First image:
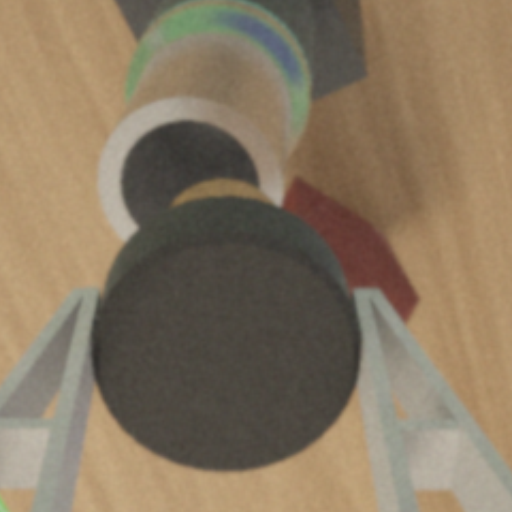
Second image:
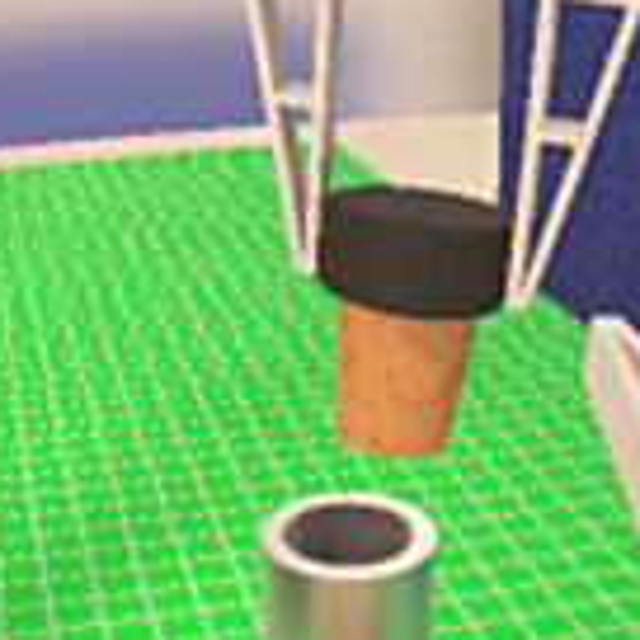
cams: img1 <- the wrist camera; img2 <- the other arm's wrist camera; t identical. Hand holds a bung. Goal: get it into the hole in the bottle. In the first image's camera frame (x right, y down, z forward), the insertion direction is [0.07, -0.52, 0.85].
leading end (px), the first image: (223, 241)
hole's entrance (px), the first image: (190, 188)
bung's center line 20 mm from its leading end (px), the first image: (225, 300)
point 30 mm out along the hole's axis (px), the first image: (163, 277)
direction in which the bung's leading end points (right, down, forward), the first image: [-0.03, -0.45, 0.89]
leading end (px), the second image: (391, 434)
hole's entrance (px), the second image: (348, 533)
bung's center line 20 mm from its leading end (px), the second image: (408, 312)
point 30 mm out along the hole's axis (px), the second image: (349, 363)
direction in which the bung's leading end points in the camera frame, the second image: [-0.10, 0.93, 0.36]
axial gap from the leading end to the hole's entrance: 18.7 mm
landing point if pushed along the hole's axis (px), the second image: (389, 538)
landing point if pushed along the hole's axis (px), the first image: (234, 189)
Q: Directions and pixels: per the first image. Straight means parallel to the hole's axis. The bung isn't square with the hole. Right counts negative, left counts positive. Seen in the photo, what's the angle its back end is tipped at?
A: -4.4°
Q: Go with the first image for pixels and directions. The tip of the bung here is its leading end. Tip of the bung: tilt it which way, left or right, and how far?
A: 4.4° to the right
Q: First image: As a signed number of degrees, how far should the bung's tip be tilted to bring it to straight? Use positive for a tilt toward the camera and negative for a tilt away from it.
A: +5.7°
